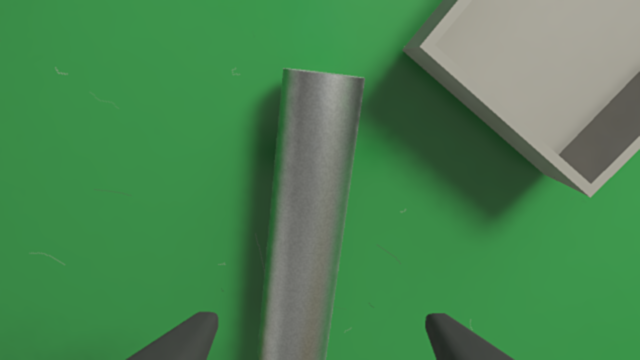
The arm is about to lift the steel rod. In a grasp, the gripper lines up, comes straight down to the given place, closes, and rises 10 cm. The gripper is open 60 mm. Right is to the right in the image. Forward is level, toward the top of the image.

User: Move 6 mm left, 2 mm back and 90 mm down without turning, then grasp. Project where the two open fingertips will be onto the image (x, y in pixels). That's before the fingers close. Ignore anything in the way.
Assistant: (247, 220) and (369, 220)

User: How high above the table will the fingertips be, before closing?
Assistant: 11 mm

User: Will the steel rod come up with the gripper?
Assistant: Yes

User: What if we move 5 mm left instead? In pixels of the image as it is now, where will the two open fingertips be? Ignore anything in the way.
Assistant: (201, 321) and (407, 322)

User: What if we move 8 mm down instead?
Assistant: (224, 305) and (419, 307)

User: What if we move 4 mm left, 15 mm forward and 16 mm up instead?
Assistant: (182, 305) and (426, 306)

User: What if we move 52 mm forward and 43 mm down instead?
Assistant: (237, 123) and (406, 123)

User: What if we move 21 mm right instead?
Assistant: (292, 321) and (499, 322)

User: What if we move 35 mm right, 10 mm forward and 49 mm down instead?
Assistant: (333, 227) and (486, 228)

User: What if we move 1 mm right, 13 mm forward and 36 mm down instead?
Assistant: (243, 234) and (408, 234)

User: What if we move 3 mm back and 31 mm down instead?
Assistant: (238, 279) and (405, 280)
